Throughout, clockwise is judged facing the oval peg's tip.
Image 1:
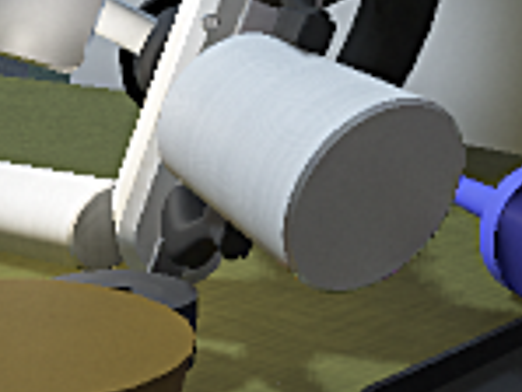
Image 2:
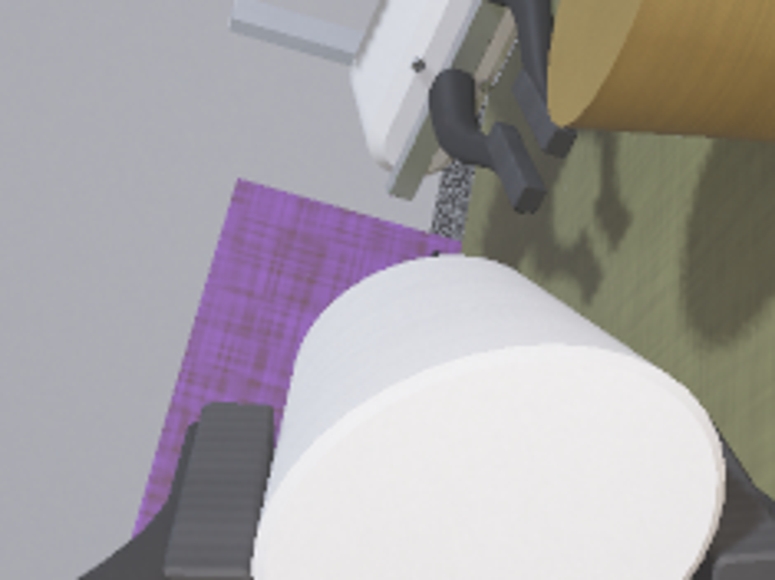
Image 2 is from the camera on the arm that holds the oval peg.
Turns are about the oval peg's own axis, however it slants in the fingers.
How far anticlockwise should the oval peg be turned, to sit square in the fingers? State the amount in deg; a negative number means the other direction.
+22
